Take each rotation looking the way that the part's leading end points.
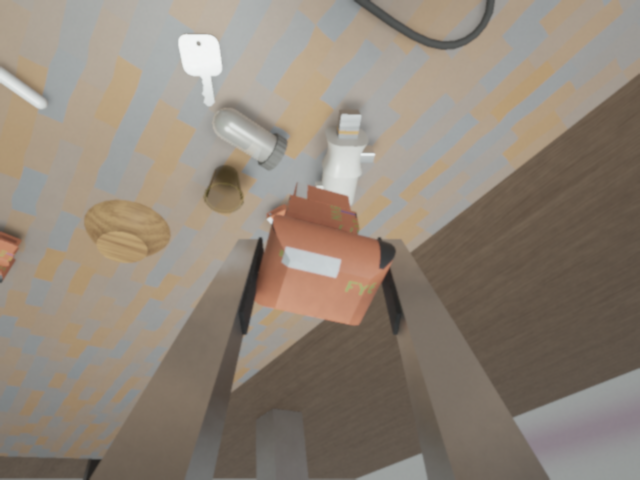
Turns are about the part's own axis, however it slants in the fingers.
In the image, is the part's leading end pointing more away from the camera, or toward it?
away
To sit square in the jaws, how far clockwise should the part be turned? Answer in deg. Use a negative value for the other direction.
-17
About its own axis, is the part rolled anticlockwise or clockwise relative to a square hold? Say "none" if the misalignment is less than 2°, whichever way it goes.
clockwise
